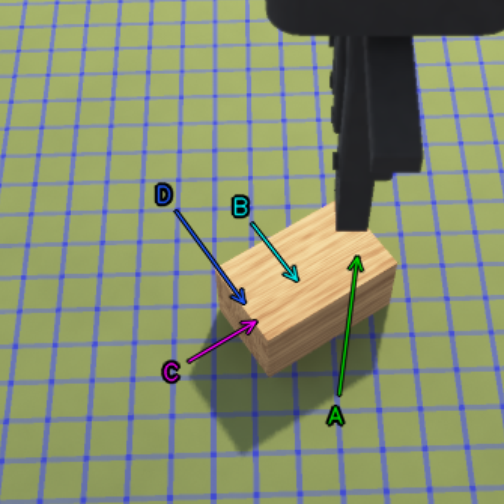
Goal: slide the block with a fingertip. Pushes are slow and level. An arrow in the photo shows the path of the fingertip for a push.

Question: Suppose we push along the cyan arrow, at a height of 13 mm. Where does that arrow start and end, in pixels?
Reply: From [252, 223] to [296, 279]

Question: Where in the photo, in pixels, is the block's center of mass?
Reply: [305, 286]

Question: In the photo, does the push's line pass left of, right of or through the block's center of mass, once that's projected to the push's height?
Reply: Through it

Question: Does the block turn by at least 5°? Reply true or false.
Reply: false
